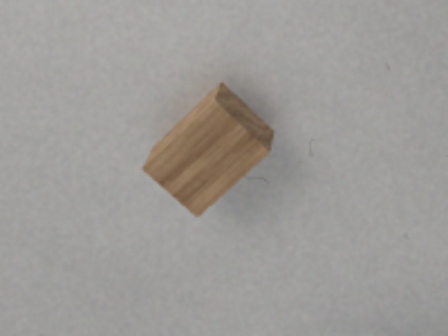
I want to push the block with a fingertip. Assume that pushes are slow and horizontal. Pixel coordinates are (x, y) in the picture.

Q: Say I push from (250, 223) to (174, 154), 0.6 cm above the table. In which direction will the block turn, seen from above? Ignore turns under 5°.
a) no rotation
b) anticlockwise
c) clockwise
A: c
